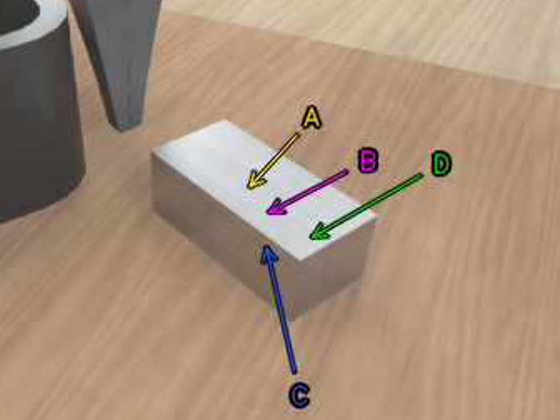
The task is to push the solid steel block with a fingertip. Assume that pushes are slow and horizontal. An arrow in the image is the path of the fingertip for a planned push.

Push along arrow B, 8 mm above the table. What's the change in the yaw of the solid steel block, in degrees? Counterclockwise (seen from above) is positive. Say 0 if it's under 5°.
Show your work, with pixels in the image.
The push goes from [346, 172] to [269, 212].
In the image, it goes mostly left.
The center of mass is at [255, 212]. Projected to the push's height, it's at [254, 221].
The push's line passes through the center of mass.
Pushing left, through the center of mass, slides it with almost no turn.
Answer: 0
